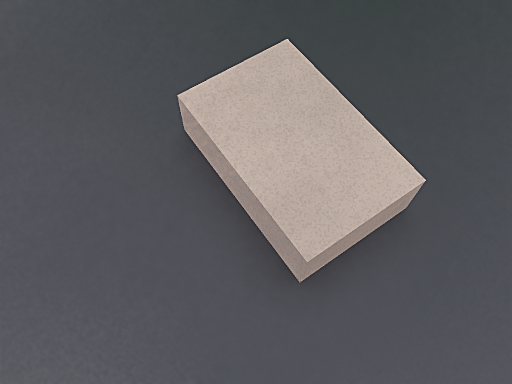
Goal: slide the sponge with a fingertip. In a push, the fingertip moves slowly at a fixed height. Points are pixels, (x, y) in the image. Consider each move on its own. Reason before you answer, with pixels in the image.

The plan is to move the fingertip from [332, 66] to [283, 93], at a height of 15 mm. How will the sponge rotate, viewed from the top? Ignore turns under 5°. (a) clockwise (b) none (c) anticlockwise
Center of mass: [293, 152]
Looking along the push, its line passes 30 mm right of the center of mass.
Pushing on the right turns it counterclockwise.
Answer: c

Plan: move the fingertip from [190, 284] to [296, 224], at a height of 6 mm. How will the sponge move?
Center of mass: [293, 152]
Looking along the push, its line passes 29 mm right of the center of mass.
Pushing on the right turns it counterclockwise.
Answer: It slides, and turns counterclockwise by about 15° (seen from above).

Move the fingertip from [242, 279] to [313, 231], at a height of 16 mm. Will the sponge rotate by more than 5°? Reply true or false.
Center of mass: [293, 152]
Looking along the push, its line passes 37 mm right of the center of mass.
Pushing on the right turns it counterclockwise.
Answer: true

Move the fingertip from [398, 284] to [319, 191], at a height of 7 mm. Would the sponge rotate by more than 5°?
Center of mass: [293, 152]
The line of the push goes through the center of mass.
That leaves almost no lever to turn it.
Answer: No

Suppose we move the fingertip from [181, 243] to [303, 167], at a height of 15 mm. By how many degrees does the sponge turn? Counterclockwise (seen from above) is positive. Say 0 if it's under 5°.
Center of mass: [293, 152]
Looking along the push, its line passes 10 mm right of the center of mass.
Pushing on the right turns it counterclockwise.
Answer: 19
